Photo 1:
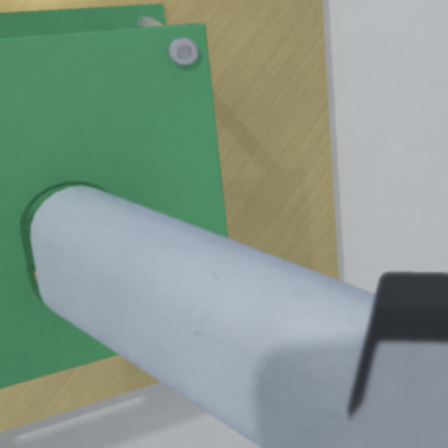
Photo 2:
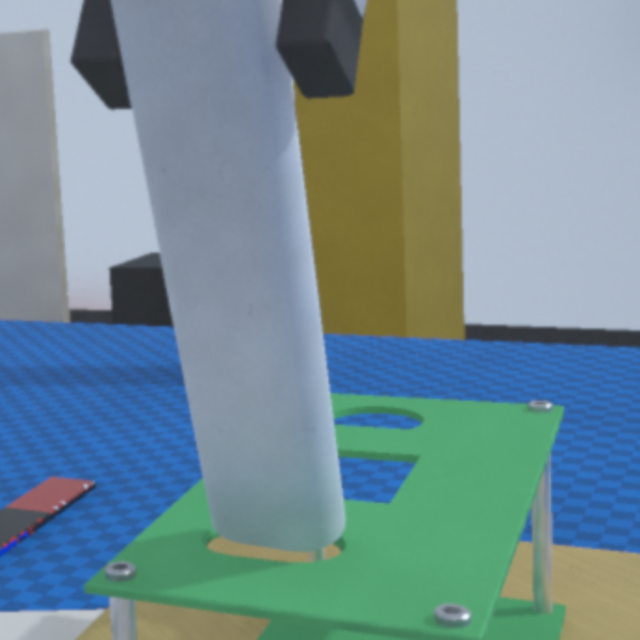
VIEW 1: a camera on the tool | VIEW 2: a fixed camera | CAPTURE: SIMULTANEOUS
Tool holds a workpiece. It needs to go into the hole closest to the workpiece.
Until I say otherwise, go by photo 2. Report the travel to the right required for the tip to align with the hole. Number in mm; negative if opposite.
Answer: -1.2
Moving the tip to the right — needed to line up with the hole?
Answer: No
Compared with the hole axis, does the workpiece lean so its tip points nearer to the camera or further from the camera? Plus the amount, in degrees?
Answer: 21° further
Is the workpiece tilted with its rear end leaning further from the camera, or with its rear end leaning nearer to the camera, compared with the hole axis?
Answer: Nearer
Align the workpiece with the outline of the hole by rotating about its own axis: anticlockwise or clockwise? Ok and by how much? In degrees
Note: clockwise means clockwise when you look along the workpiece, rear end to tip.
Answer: 1° anticlockwise
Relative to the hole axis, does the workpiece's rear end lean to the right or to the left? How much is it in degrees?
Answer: 5° left
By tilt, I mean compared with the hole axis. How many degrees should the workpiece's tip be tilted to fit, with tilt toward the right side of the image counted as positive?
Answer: -5°
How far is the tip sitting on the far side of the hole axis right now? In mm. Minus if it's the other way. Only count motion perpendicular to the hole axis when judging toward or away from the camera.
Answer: -0.3
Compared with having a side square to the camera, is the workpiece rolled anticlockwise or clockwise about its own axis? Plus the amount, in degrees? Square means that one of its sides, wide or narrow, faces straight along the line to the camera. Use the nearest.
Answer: 23° clockwise
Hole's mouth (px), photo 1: x=76, y=247
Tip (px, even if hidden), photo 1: x=76, y=249
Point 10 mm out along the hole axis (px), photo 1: x=79, y=266
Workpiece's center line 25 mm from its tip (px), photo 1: x=138, y=281
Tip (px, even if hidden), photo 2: x=277, y=522
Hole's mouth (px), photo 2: x=272, y=541
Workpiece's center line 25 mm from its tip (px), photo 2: x=262, y=426
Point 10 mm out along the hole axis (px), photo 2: x=270, y=494
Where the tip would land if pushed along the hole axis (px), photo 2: x=278, y=541
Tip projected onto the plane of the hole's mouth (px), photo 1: x=75, y=242
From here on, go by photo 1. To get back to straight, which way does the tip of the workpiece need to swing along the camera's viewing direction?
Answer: Toward the camera
